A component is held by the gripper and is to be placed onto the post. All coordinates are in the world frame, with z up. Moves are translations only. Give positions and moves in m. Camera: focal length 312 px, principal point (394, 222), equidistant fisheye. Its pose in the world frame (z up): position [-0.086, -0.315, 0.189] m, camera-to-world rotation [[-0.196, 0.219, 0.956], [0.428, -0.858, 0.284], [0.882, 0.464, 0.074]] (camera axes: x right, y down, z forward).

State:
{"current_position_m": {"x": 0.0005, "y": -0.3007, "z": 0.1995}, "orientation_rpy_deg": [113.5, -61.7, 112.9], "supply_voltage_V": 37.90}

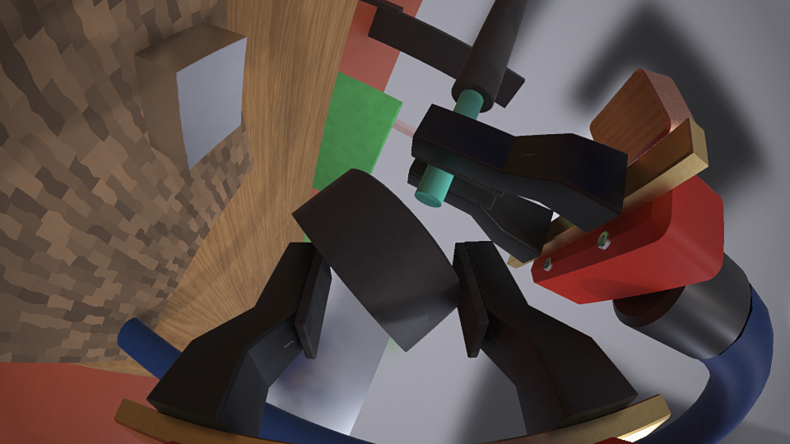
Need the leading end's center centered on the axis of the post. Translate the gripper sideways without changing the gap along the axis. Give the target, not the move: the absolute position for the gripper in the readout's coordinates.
{"x": -0.0036, "y": -0.3007, "z": 0.2009}
